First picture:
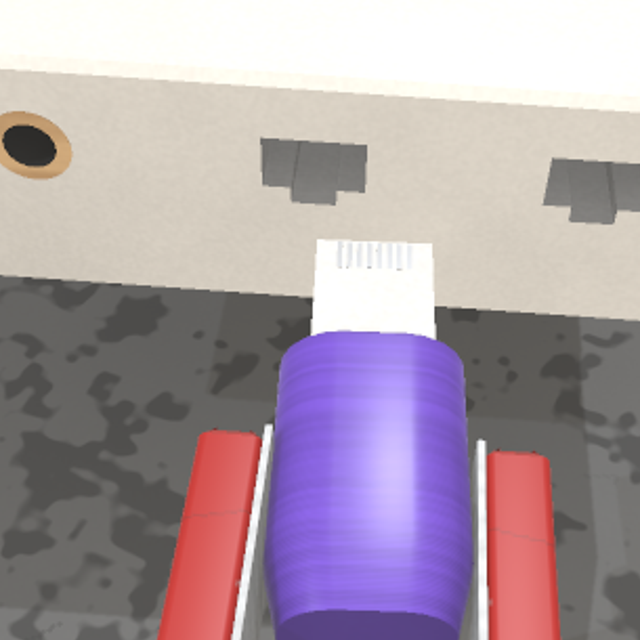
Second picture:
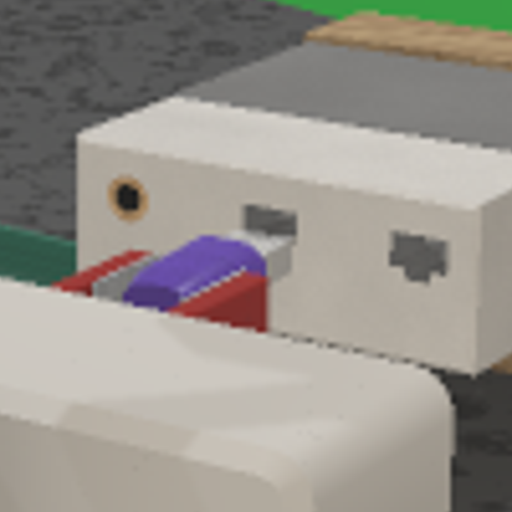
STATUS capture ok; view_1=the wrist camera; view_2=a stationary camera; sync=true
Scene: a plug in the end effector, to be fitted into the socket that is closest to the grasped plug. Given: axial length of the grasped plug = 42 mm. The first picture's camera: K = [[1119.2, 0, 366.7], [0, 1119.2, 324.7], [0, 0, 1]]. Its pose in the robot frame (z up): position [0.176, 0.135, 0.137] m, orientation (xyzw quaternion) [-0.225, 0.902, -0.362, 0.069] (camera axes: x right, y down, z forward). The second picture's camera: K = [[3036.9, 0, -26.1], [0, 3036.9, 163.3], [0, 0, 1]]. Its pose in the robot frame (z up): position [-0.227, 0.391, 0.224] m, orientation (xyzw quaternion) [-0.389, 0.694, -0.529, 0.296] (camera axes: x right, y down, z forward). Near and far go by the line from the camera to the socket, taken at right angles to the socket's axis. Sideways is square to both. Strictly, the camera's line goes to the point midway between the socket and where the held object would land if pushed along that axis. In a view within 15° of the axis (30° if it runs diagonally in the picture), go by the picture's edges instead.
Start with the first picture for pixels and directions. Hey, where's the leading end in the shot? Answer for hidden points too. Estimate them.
(373, 262)

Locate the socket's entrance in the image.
(313, 165)

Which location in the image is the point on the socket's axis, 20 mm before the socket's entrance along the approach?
(295, 291)

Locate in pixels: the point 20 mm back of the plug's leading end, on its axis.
(370, 419)

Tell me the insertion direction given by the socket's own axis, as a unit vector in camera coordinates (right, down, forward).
[0.06, -0.73, 0.68]

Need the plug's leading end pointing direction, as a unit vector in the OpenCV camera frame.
[0.02, -0.75, 0.66]

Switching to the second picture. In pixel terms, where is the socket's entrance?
(269, 225)

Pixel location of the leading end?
(264, 250)

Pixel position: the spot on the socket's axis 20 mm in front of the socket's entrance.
(216, 249)

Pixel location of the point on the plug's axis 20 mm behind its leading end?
(214, 280)

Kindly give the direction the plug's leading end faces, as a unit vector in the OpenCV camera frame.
[0.53, -0.25, 0.81]

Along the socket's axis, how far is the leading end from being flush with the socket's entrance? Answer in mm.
15.1 mm

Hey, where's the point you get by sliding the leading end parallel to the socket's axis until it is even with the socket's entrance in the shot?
(303, 231)

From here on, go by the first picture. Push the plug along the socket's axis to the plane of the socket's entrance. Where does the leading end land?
(381, 170)

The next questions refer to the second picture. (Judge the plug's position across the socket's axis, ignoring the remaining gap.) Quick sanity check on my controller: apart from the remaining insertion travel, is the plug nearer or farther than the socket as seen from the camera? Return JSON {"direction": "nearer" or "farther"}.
{"direction": "nearer"}

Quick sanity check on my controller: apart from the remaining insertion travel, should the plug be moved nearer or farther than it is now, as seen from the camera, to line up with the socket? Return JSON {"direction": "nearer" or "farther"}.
{"direction": "farther"}

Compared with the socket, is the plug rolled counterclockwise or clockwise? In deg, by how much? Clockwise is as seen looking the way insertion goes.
0°

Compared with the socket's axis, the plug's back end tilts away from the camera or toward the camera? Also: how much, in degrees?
1° toward

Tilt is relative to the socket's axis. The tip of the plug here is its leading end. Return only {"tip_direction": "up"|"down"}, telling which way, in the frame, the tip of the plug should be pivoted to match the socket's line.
{"tip_direction": "down"}

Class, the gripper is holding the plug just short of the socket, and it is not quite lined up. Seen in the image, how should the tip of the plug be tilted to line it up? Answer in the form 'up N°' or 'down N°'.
down 3°
